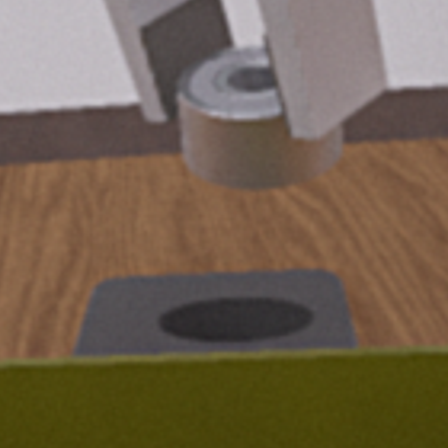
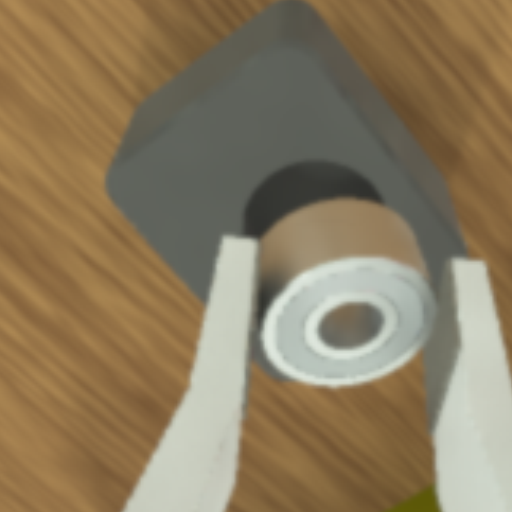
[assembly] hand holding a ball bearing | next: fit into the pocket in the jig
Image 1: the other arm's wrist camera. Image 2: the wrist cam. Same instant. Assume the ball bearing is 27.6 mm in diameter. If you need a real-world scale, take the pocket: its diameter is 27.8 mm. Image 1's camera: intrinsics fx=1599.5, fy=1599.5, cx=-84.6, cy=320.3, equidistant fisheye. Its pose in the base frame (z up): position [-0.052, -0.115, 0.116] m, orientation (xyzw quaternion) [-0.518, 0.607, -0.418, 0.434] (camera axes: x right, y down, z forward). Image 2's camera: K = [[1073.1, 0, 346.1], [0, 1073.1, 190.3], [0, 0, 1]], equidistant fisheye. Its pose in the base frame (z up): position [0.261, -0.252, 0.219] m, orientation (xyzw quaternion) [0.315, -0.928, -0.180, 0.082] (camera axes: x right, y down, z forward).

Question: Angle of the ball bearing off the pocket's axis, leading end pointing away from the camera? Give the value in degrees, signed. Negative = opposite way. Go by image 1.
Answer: 18
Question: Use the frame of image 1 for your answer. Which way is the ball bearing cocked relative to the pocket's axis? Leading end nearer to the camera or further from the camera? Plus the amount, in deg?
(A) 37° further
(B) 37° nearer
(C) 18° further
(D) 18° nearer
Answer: C
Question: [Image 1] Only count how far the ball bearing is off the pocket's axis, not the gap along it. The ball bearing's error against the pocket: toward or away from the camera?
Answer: Away
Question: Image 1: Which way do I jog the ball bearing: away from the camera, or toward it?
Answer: toward
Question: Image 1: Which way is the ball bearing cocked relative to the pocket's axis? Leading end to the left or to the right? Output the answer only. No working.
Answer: Right
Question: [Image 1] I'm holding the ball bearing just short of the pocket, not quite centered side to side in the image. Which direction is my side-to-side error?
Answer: Rightward.
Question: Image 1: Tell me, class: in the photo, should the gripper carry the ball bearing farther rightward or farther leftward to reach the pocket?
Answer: It should carry it farther leftward.
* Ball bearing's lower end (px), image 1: x=263, y=149
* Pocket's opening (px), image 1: x=235, y=318
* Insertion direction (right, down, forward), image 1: [0.09, 0.96, 0.27]
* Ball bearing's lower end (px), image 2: x=334, y=266
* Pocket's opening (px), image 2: x=315, y=229
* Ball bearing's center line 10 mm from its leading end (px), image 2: x=346, y=309
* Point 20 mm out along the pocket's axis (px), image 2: x=317, y=278
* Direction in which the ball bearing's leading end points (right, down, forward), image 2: [-0.19, -0.61, 0.77]
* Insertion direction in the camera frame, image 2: [-0.04, -0.39, 0.92]
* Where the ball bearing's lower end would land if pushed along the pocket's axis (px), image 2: x=329, y=195
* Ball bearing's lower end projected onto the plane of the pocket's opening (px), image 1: x=270, y=311
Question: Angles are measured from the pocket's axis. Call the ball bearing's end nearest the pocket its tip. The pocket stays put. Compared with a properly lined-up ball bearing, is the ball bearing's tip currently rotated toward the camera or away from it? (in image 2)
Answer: The tip is rotated 16° toward the camera.
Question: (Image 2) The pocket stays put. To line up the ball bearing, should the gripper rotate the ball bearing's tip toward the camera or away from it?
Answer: Rotate the tip 16° away from the camera.
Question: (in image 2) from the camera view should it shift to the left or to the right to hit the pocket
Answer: to the left
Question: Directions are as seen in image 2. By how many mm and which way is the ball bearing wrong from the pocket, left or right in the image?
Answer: 2.9 mm right
